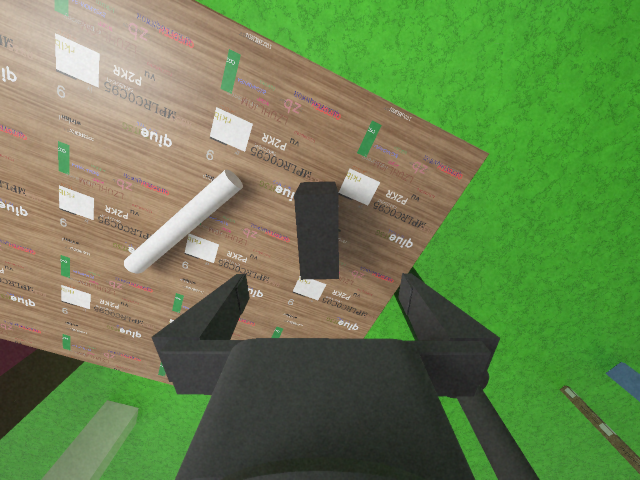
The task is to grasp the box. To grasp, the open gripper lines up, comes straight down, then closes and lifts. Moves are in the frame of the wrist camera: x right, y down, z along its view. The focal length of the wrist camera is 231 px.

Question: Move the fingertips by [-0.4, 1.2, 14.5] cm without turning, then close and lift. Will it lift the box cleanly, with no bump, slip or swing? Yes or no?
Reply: Yes

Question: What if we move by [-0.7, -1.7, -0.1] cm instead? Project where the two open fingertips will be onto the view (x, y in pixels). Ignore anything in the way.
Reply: [235, 257] and [388, 257]

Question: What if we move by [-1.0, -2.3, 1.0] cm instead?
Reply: [237, 245] and [378, 245]
